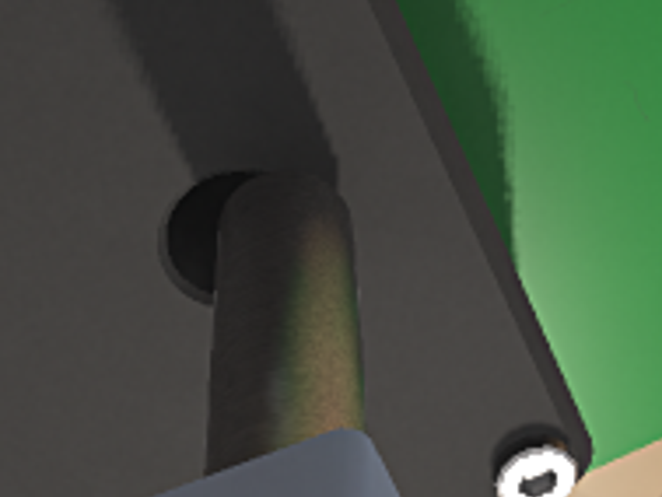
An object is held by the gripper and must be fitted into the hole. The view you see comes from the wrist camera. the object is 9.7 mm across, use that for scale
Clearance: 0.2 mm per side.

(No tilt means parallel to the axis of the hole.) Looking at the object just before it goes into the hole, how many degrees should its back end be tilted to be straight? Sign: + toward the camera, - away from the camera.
-2°

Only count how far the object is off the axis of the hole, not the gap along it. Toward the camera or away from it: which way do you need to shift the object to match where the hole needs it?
Away

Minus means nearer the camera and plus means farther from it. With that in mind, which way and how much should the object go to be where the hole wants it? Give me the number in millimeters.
+1.0 mm

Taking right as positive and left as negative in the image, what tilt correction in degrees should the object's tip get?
-7°

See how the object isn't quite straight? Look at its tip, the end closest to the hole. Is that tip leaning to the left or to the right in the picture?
Right

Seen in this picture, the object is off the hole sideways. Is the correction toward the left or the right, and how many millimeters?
Toward the left, 3.7 mm

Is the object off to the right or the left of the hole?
It's off to the right.

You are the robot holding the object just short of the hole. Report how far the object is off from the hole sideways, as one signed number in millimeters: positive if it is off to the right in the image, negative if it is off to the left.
+3.7 mm
